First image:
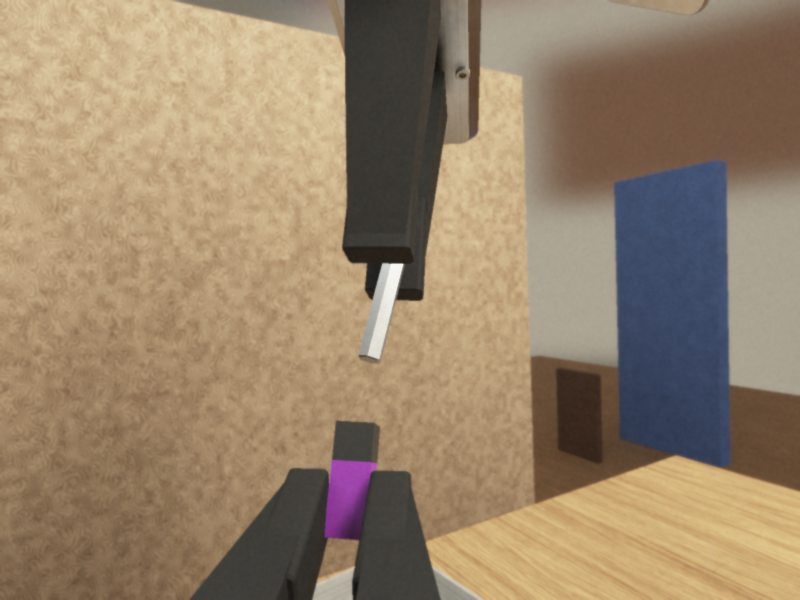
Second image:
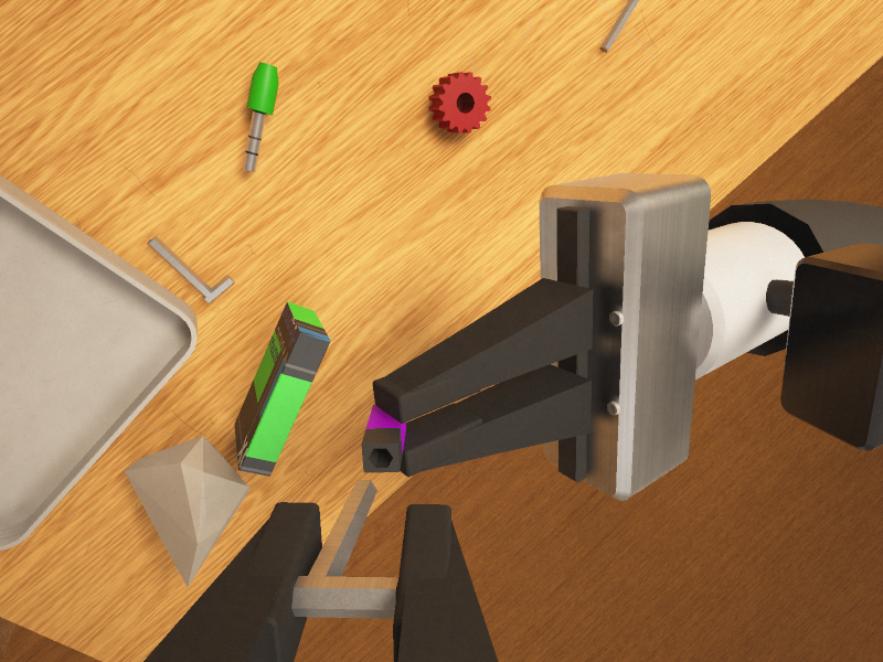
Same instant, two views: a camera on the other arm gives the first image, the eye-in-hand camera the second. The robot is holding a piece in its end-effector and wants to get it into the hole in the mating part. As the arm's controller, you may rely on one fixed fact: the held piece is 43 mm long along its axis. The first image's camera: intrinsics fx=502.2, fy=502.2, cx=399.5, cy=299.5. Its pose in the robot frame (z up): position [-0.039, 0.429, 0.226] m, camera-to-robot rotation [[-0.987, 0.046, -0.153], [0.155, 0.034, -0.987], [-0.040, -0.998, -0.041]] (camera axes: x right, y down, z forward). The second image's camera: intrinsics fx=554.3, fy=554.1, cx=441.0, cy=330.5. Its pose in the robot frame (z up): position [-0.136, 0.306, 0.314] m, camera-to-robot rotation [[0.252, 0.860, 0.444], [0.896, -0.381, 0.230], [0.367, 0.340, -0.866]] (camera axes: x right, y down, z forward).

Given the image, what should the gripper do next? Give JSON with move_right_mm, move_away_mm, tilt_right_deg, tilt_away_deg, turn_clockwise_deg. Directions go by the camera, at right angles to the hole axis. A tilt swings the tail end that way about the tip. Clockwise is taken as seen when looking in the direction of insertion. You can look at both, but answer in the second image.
{"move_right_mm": 2.0, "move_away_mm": 0.3, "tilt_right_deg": 5, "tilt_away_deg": 8, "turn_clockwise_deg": 1}
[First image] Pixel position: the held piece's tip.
(369, 360)
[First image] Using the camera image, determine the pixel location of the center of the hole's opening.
(358, 423)
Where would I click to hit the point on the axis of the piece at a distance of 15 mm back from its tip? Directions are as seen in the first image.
(383, 304)
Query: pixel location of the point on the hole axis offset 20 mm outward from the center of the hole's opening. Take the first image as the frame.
(366, 340)
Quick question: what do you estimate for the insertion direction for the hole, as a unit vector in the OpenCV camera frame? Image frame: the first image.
[-0.06, 0.94, -0.33]
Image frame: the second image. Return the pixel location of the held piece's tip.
(365, 489)
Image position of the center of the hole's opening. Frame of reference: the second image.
(380, 458)
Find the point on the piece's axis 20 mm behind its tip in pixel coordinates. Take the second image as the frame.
(344, 533)
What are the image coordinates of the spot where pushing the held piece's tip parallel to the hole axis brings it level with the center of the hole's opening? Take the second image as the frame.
(373, 455)
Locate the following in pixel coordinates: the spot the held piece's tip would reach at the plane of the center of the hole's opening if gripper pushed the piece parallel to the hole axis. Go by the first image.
(363, 424)
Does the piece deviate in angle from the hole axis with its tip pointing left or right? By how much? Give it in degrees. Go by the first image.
9° left
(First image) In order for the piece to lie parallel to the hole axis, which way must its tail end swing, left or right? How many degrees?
9° left
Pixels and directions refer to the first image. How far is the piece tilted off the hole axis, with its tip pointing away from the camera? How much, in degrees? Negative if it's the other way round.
-2
